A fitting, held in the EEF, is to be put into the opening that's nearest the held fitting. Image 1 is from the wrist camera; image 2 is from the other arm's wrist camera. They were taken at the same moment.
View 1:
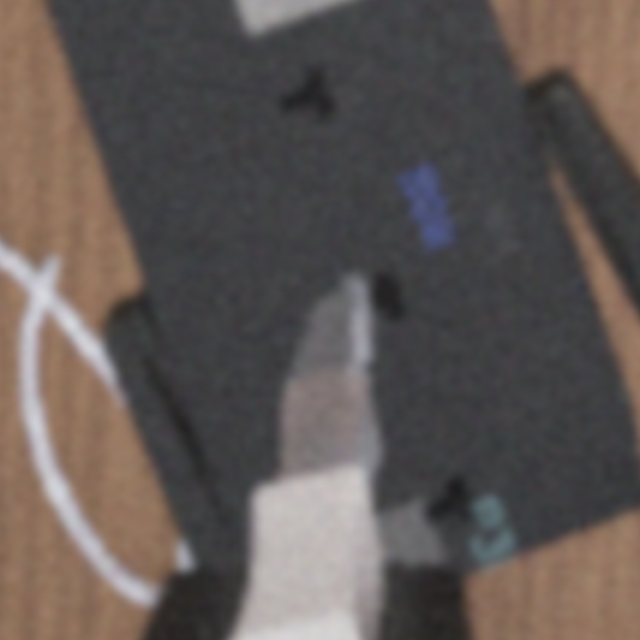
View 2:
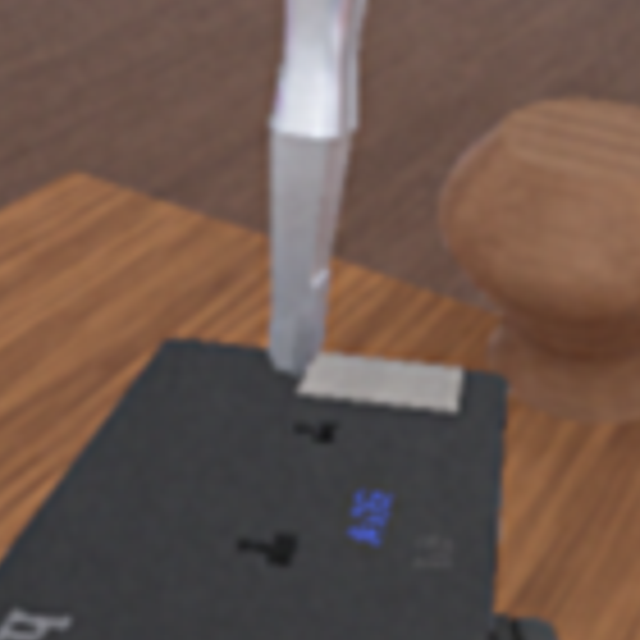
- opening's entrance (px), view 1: (375, 302)
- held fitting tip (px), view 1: (343, 294)
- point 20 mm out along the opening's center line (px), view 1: (368, 413)
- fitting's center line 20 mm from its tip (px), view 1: (333, 405)
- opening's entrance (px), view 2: (266, 545)
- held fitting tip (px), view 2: (291, 369)
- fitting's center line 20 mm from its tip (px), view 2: (311, 161)
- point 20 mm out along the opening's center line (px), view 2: (282, 322)
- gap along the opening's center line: 12.6 mm
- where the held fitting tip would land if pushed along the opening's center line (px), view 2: (282, 501)
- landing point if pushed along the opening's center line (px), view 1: (349, 232)
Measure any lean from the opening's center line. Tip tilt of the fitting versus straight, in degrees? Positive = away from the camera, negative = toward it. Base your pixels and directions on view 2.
-2°
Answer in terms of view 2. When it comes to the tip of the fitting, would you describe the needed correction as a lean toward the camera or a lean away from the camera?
Away
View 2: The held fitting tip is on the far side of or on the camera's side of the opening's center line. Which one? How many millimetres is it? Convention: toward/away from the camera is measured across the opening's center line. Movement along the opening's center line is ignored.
7.9 mm to the far side
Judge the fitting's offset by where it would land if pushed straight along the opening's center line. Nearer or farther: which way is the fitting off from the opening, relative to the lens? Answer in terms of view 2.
Farther
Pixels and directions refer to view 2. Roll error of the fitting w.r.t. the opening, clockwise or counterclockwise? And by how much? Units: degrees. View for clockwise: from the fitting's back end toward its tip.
Unclear from this view: probably between 34 degrees clockwise and 2 degrees clockwise. I'd look again from closer, or from another side.
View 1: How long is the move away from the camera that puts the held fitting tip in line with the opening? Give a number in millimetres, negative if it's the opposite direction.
7.2
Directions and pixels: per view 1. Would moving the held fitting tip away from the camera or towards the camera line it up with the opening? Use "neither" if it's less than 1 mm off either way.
away
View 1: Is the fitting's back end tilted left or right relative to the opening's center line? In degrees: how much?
0 degrees
